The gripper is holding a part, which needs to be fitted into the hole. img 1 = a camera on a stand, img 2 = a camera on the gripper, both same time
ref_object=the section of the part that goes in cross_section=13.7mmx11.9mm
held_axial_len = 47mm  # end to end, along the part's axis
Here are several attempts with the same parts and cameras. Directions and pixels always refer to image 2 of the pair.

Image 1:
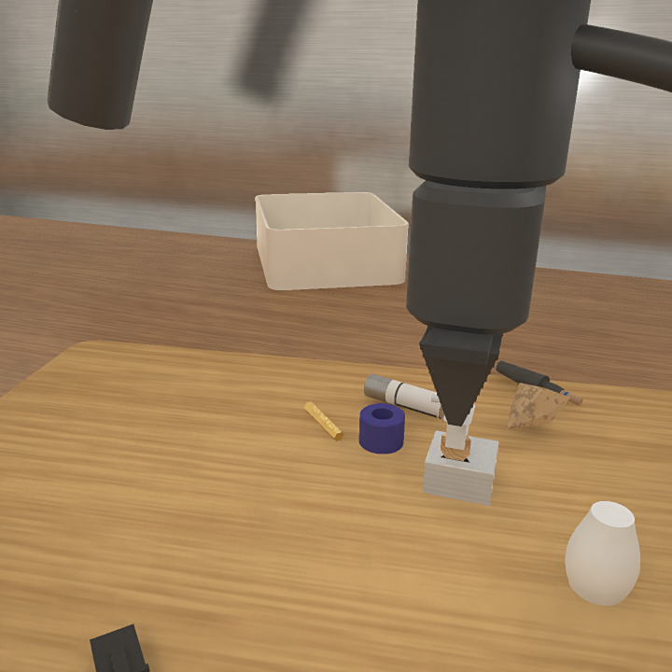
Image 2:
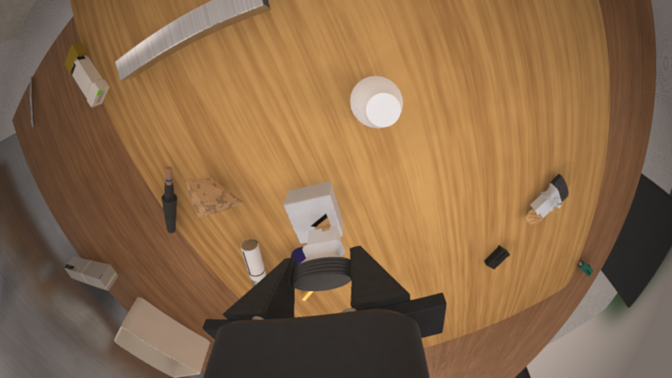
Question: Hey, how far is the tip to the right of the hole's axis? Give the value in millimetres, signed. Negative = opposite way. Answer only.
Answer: 1.7
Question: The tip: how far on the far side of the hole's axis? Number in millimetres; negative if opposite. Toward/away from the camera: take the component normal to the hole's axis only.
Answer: -0.4
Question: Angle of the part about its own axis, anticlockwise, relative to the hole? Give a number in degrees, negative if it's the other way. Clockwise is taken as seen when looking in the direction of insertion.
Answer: 0
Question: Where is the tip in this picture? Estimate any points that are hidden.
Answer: (325, 223)

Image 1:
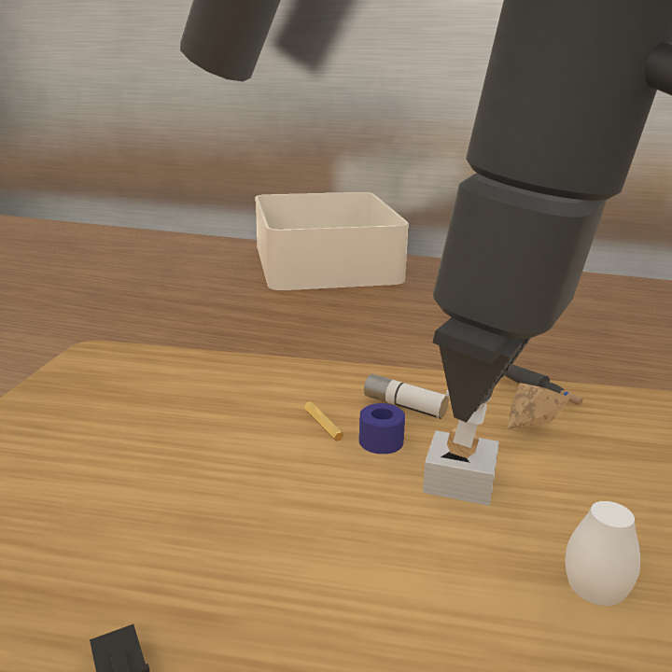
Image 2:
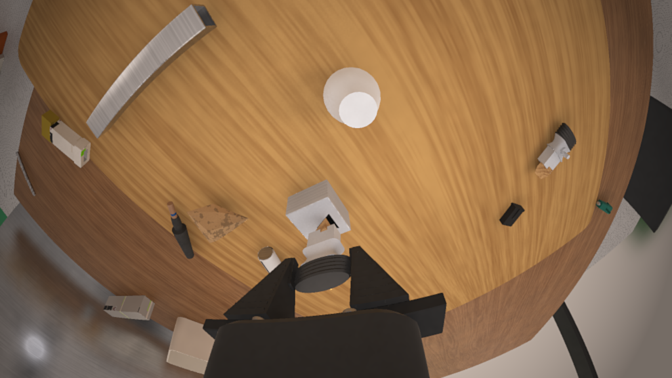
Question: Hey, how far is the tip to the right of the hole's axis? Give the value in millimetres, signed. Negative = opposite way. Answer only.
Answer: -1.9
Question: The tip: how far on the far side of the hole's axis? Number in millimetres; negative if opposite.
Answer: -0.6
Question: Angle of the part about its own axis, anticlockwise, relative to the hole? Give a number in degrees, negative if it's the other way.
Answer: -1
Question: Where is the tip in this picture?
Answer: (325, 223)

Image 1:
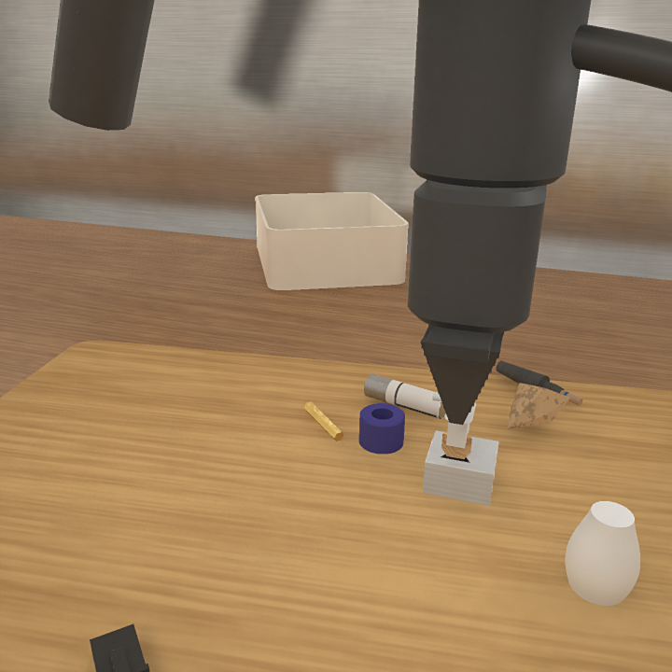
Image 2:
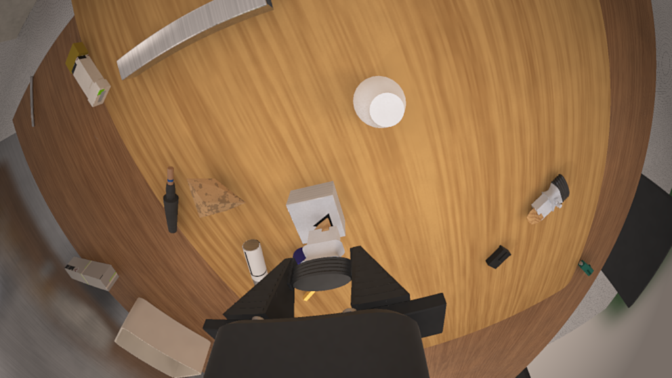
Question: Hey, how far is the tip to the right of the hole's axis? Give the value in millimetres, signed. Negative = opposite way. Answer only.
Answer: 0.0
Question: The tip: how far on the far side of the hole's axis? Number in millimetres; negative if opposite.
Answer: 0.0
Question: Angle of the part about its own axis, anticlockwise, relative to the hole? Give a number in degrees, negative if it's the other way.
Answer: 0
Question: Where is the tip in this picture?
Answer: (325, 223)

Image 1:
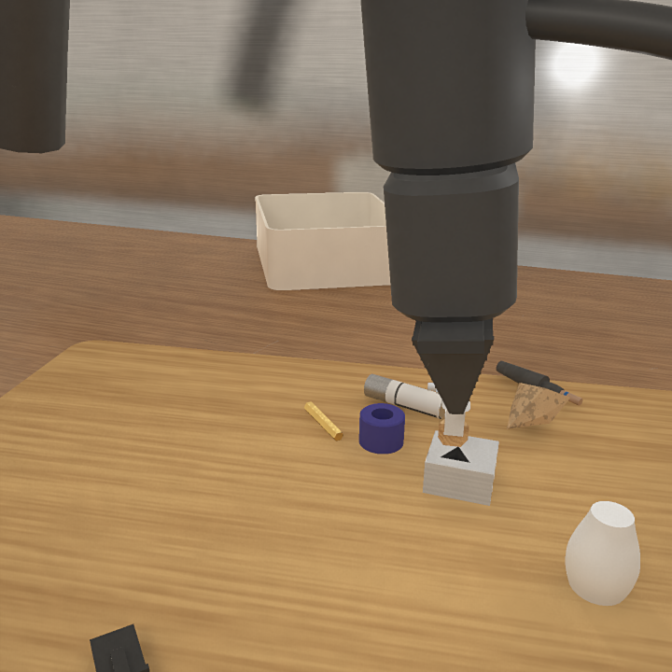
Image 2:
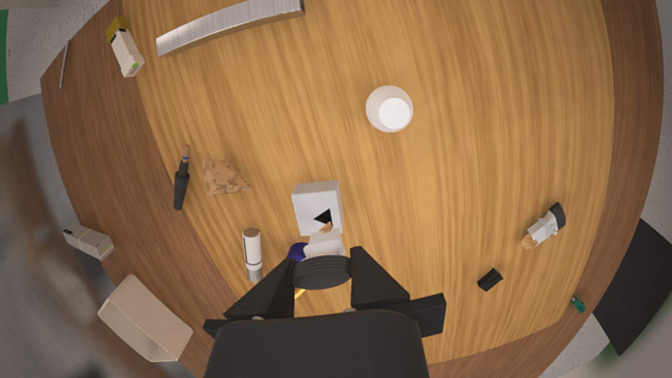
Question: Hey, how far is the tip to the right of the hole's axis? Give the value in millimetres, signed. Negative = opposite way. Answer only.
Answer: 3.0
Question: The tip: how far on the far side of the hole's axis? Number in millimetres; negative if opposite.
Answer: 1.3
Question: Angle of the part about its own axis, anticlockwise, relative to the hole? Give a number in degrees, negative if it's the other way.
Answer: 7
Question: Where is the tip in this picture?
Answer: (328, 227)
